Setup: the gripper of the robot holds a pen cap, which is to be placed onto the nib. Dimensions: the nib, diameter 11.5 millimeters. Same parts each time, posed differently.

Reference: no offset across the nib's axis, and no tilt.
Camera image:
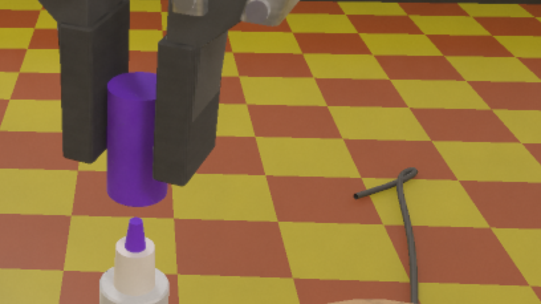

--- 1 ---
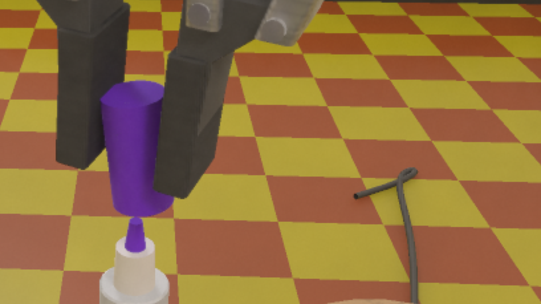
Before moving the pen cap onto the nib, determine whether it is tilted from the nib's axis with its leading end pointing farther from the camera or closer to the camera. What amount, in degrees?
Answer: 2° closer

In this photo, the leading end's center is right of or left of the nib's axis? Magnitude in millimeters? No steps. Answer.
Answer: 2 mm right

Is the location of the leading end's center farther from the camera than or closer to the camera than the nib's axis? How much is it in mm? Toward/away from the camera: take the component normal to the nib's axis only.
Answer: 4 mm closer
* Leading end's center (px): [143, 201]
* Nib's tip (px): [136, 221]

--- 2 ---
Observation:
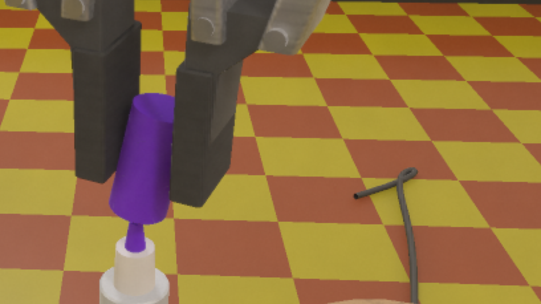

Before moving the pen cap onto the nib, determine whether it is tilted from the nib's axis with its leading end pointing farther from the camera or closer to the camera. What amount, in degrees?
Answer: 2° closer

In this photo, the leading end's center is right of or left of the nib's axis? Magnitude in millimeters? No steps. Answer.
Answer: 0 mm

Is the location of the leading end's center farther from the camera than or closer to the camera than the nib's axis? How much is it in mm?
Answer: 1 mm farther
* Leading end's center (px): [137, 208]
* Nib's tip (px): [136, 221]

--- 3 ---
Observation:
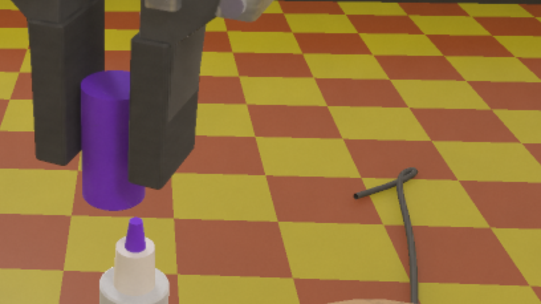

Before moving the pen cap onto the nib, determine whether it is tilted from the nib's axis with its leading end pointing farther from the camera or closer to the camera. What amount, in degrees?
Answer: 0°

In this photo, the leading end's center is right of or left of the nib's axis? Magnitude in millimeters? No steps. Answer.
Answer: 6 mm left

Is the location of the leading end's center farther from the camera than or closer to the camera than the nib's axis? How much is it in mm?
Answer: 8 mm closer
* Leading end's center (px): [113, 194]
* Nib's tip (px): [136, 221]

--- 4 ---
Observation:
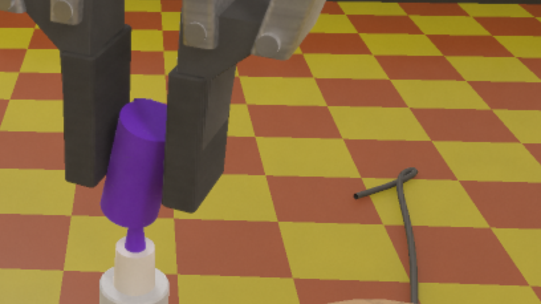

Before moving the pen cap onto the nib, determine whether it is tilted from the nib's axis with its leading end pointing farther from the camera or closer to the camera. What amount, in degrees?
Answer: 10° farther

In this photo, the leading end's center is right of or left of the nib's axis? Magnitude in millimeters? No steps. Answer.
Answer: 2 mm left

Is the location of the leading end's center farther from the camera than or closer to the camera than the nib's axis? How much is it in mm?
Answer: 1 mm farther
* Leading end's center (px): [129, 208]
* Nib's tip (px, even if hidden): [136, 221]

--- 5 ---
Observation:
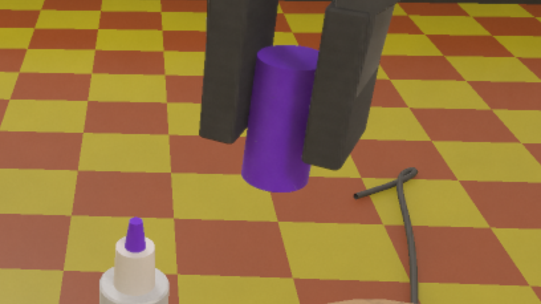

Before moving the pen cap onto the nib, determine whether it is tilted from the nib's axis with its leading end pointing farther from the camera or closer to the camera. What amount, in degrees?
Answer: 4° closer

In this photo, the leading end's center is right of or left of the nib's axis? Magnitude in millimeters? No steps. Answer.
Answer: 33 mm right

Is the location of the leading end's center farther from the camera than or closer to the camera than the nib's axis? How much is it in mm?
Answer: 8 mm closer
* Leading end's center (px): [274, 177]
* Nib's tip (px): [136, 221]
